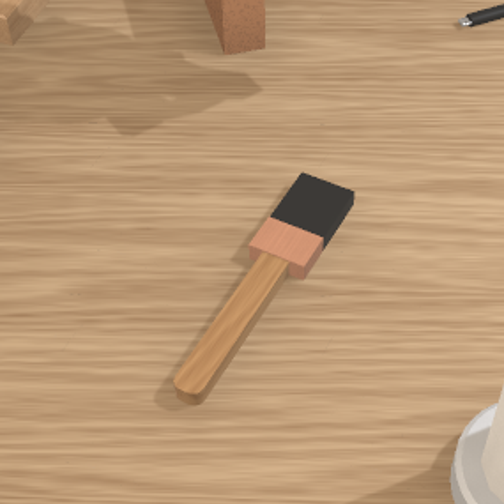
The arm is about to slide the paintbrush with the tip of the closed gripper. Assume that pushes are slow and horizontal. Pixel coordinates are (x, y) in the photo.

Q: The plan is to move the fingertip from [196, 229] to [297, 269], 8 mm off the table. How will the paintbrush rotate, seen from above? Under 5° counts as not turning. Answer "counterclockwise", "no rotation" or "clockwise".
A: clockwise
